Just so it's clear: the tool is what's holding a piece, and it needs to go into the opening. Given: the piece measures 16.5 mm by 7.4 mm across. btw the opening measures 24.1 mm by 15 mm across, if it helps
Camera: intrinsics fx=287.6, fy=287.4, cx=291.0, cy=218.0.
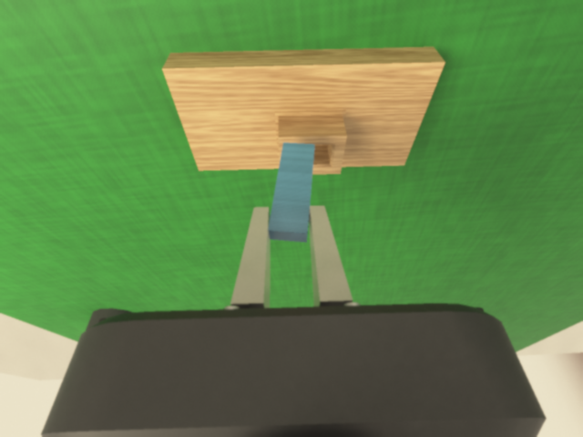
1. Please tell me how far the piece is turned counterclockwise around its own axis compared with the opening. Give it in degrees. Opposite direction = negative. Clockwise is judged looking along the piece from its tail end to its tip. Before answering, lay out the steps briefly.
Across its tip, its midline runs from [283, 147] to [314, 149]
Matched to the opening, that would run from [283, 147] to [314, 149]
So it's rolled about 0°
So: 0

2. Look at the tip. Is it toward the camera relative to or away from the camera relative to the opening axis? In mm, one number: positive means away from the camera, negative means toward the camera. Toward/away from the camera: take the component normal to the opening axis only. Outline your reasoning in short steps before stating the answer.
Tip at [298, 148], opening at [311, 156]
Gap along the axis ≈ 11.2 mm
Pushed straight in, it lands at [298, 135]
Its miss has a component of 22.3 px toward the camera
Scale that way ≈ 1.39 px/mm
Offset = 22.3 / 1.39 = 16.0 mm
So: -16.0

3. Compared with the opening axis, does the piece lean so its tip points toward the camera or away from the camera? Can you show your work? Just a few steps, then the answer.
If it were straight, the piece would be seen about 39° from end-on
It's seen about 42° from end-on
Its tail end leans 42 - 39 = 3° away from the camera, so its tip points toward the camera
So: toward

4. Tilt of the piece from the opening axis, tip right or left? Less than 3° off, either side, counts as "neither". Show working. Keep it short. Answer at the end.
Tip at [298, 148]
50 mm back along its center line: [288, 227]
If it were straight, that would be at [303, 224]
The difference has a component of 15.3 px left
At about 2.32 px/mm, that's 15.3 / 2.32 = 6.6 mm
Its tail end leans asin(6.6 / 50) = 8° that way, so its tip points right
So: right

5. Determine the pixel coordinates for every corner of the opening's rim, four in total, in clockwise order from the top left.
[291, 147], [332, 146], [330, 165], [291, 166]

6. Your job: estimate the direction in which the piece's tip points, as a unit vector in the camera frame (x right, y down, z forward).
[0.10, -0.82, 0.56]
